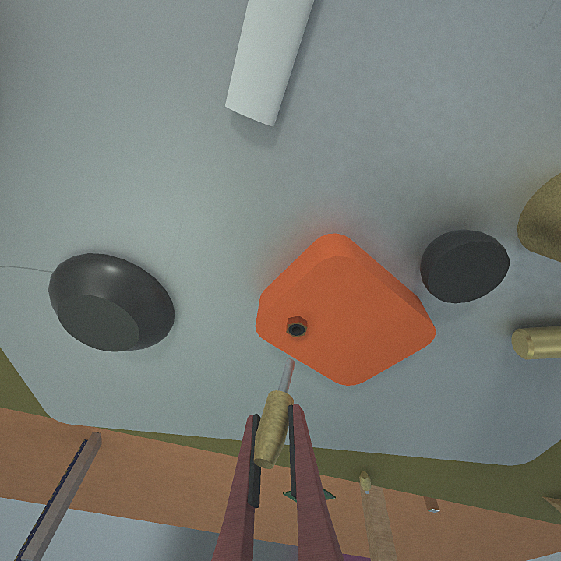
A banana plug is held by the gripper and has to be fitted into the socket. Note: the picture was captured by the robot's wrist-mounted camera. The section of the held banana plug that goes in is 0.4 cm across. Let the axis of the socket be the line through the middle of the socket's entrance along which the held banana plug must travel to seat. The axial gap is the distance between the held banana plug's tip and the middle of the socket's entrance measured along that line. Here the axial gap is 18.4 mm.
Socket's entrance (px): (296, 329)
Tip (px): (290, 361)
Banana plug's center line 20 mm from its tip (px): (279, 403)
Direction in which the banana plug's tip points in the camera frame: [0.24, -0.57, 0.79]
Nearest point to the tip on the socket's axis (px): (296, 361)

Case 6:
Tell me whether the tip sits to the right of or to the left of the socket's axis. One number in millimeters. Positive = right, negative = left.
-2

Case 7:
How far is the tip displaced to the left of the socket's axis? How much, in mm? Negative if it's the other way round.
2

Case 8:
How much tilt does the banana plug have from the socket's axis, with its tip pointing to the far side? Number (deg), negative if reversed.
-0.1
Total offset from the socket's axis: 2 mm
